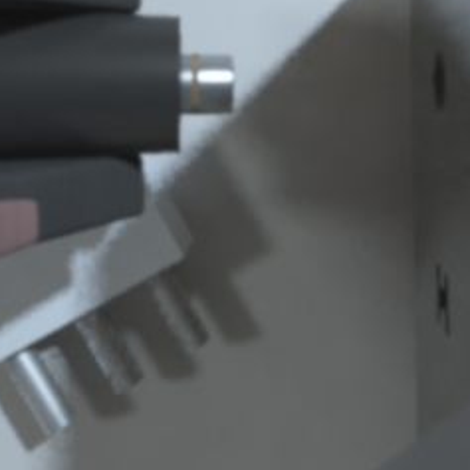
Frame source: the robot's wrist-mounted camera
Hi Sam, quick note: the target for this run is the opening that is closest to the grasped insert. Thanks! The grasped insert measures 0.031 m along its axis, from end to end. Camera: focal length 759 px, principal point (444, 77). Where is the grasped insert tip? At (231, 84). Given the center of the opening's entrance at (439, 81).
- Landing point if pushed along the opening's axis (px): (437, 81)

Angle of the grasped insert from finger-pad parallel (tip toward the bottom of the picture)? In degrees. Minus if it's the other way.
1
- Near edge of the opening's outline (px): (445, 81)
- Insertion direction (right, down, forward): [0.98, -0.01, 0.20]

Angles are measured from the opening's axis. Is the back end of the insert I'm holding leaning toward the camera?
Yes.

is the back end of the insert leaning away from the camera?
no
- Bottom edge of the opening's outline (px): (439, 111)
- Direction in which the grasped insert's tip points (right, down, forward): [0.94, 0.00, 0.34]
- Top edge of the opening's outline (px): (438, 50)
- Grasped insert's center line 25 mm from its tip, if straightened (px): (30, 87)
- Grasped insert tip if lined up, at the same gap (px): (231, 84)

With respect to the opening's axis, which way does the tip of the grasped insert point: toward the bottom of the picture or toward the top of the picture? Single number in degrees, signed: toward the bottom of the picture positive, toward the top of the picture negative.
1
